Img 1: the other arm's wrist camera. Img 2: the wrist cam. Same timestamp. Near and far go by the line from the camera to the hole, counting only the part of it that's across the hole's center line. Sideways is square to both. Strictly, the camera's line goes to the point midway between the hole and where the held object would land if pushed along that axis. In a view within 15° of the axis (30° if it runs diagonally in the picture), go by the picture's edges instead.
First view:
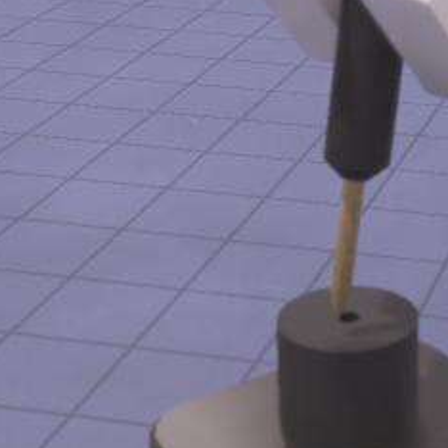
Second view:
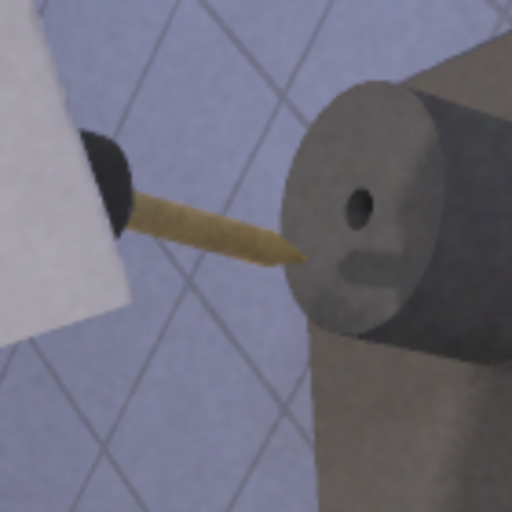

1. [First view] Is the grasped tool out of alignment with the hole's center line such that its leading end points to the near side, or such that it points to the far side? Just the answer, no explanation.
Near side

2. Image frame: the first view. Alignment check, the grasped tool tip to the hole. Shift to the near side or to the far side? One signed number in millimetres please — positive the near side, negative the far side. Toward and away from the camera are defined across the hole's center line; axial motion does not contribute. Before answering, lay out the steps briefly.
The first view: leading end at [337, 318], hole at [348, 317]
The second view: leading end at [305, 259], hole at [359, 208]
Let g be the gap along the axis, d the offset away from the first view's camera, and s the offset to the right in the first view
s ≈ -1.2 mm
In the first view it looks -0.1 mm out along the axis: 0.89 g + 0.46 d = -0.1
In the second view it looks 4.0 mm across the axis (down is positive): -0.99 d + 0.12 s = 4.0
Solving: g = 2.1 mm, d = -4.2 mm
Answer: -4.2

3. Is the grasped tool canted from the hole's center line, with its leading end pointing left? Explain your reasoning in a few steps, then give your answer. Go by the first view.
Leading end at [337, 318]
30 mm back along its center line: [368, 61]
If it were straight, that would be at [334, 63]
The difference has a component of 34.1 px right
At about 9.44 px/mm, that's 34.1 / 9.44 = 3.6 mm
Its rear end leans asin(3.6 / 30) = 7° that way, so its leading end points left
Answer: Yes
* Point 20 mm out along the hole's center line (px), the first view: [346, 155]
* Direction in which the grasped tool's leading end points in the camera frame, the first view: [-0.15, 0.96, 0.25]
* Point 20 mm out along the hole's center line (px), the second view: [105, 140]
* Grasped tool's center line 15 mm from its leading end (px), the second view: [136, 211]
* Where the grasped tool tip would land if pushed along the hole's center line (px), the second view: [329, 264]
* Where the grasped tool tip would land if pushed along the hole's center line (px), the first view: [337, 334]
